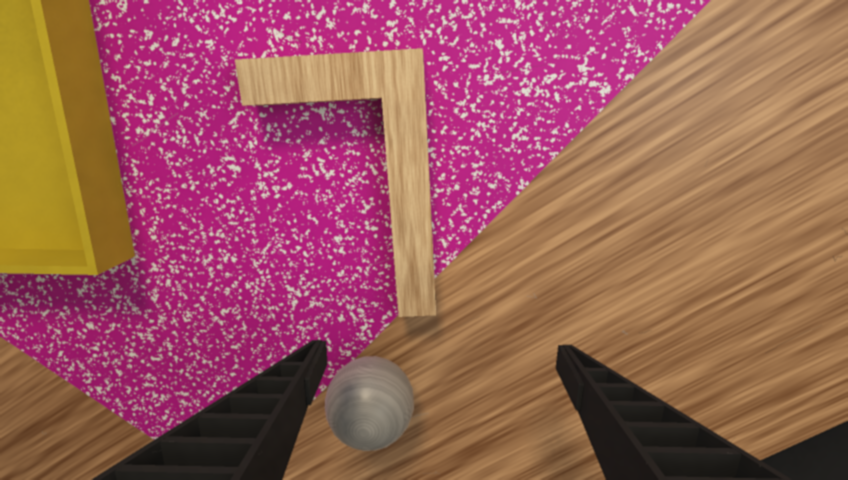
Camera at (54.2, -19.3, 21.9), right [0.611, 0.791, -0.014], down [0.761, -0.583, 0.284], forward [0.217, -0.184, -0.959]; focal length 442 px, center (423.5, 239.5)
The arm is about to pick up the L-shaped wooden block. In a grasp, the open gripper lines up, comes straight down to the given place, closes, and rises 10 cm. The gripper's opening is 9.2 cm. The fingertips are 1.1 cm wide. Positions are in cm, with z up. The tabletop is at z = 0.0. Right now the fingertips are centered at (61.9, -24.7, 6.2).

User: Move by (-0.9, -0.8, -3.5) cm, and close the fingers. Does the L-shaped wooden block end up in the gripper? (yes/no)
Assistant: no

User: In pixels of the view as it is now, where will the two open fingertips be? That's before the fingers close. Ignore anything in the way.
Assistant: (317, 309) and (510, 312)

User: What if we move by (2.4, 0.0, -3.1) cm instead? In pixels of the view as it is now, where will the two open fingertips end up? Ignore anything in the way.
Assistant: (374, 353) and (565, 356)

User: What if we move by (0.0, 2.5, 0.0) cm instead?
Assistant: (375, 317) and (610, 322)
